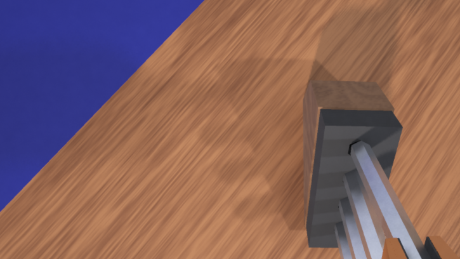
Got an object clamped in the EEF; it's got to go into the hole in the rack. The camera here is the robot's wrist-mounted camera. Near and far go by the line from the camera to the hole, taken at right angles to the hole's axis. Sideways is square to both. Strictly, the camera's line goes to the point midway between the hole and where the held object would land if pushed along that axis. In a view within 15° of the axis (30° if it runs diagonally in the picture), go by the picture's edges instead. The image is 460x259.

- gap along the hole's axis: 0.0016 m
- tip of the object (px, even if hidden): (359, 148)
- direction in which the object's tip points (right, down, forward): [-0.05, -0.49, 0.87]
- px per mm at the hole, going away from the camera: 1.7
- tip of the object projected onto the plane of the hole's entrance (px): (358, 147)
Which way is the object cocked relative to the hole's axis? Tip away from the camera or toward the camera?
away
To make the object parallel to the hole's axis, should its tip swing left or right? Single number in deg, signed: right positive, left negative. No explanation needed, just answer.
2
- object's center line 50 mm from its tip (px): (396, 225)
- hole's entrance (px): (358, 149)
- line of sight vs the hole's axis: 37°
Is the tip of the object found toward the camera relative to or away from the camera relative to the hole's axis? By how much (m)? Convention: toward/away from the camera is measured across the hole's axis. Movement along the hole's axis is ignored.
toward, 0.0012 m
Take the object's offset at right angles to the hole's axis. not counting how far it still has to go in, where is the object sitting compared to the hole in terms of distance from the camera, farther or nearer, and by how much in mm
nearer, 1.2 mm
